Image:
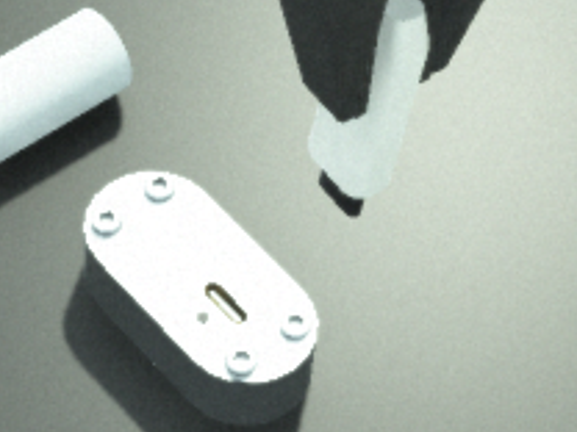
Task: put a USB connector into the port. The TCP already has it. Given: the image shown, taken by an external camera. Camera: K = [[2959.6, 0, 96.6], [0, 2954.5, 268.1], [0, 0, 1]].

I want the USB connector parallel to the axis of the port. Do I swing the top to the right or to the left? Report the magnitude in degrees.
left, 5°

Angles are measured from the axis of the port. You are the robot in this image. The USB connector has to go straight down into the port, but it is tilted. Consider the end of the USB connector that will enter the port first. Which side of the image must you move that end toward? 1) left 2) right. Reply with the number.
2

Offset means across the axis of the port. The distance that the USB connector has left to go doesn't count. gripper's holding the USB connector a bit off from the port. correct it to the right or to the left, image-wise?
to the left

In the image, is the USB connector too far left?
No

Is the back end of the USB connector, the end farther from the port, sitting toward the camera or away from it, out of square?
Away from it

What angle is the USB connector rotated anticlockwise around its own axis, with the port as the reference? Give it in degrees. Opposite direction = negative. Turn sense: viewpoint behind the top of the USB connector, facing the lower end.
-4
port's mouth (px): (225, 303)
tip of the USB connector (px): (339, 197)
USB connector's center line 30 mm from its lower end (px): (378, 53)
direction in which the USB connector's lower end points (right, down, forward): [-0.11, 0.62, 0.78]
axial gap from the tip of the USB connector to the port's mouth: 29.4 mm
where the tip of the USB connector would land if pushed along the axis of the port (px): (324, 314)
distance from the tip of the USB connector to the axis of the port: 14.7 mm
